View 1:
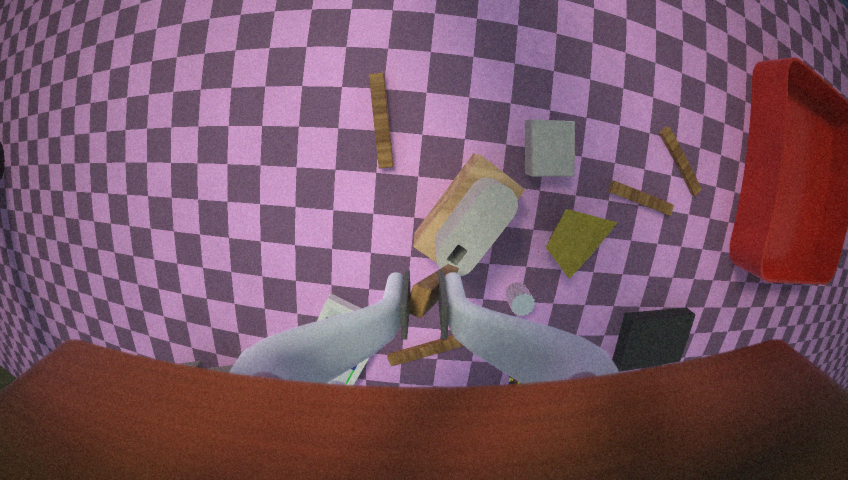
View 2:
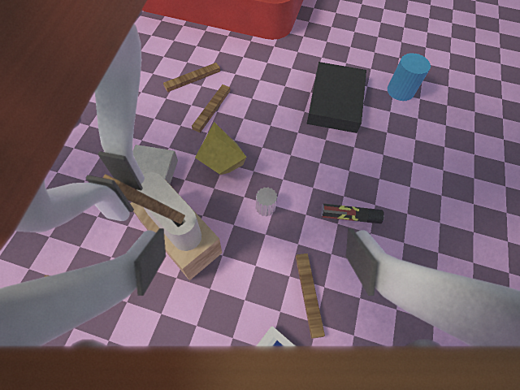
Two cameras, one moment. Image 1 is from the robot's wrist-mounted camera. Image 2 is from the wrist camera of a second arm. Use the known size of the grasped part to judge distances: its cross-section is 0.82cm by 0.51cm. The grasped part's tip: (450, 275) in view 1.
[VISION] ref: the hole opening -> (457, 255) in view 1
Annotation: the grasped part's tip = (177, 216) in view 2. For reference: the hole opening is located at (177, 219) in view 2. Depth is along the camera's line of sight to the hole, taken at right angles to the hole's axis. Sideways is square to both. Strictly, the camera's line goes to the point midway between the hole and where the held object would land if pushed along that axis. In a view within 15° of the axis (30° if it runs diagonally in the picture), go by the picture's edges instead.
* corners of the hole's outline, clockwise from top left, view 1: (458, 244), (468, 251), (456, 266), (446, 259)
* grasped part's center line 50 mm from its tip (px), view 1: (421, 298)
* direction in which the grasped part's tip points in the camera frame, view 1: [0.23, -0.03, 0.97]
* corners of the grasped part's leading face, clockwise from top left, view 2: (173, 209), (186, 215), (181, 224), (168, 217)
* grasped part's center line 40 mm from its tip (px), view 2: (131, 194)
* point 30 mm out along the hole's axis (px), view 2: (166, 193)
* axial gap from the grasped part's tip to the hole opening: 14 mm
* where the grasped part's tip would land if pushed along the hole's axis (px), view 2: (181, 227)
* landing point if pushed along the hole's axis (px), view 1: (448, 263)
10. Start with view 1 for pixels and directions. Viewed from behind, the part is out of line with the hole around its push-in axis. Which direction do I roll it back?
Clockwise
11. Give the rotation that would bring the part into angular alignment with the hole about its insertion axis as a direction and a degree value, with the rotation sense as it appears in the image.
clockwise 18 deg
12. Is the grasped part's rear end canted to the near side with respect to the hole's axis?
yes
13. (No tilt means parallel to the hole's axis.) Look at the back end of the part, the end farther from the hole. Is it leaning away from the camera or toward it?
Toward it
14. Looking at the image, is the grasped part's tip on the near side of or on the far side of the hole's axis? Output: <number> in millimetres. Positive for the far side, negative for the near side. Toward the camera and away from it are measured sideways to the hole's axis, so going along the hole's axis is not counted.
3
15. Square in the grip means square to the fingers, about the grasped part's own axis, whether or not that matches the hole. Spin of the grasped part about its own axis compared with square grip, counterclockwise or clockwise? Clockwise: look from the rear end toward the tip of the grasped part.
clockwise
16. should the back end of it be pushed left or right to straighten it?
right
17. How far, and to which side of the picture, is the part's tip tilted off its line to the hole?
10° to the right
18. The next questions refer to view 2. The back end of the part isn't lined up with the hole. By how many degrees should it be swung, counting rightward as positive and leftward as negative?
+19°
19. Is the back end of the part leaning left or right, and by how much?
Left, 19°
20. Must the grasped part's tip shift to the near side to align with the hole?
no
